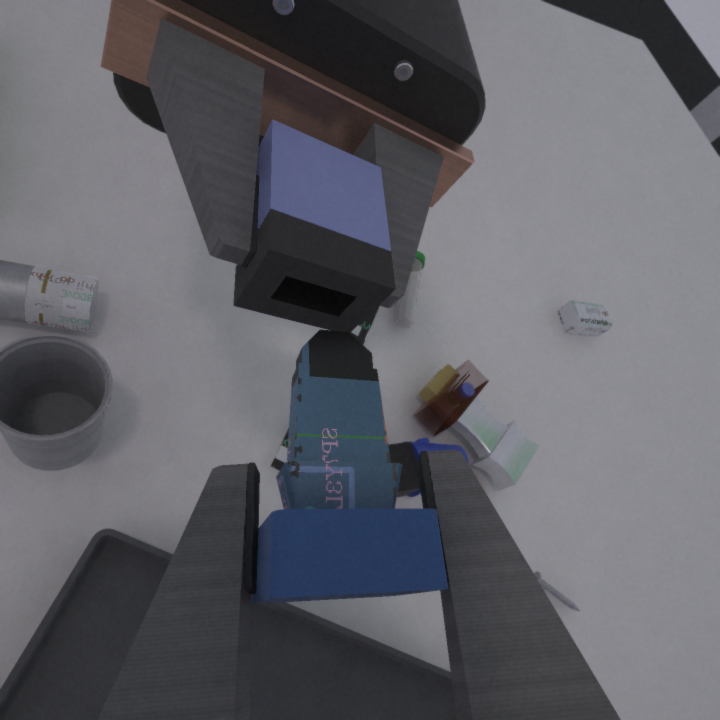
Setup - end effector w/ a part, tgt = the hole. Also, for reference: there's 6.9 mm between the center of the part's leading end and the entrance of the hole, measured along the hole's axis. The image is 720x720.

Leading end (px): [332, 334]
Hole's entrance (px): [314, 297]
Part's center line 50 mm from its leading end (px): [342, 579]
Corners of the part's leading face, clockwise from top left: [319, 329], [348, 332], [345, 338], [316, 335]
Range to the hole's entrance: 11.5 cm
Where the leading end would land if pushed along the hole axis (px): [331, 308]
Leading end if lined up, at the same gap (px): [314, 324]
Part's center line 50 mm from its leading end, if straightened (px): [344, 578]
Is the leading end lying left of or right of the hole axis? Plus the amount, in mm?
Right, 4 mm
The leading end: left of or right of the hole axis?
Right
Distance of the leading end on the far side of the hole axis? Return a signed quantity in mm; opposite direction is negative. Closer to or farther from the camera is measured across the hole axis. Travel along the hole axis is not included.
4
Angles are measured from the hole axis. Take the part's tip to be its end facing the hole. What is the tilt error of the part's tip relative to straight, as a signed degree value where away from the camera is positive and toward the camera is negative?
-3°
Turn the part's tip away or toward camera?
away
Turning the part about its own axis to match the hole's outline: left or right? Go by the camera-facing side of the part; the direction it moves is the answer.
Right
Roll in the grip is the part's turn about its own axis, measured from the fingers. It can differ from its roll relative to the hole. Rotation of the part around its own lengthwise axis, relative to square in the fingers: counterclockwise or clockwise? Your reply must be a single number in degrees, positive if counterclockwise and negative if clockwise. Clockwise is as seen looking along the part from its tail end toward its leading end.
-16
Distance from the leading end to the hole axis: 6 mm
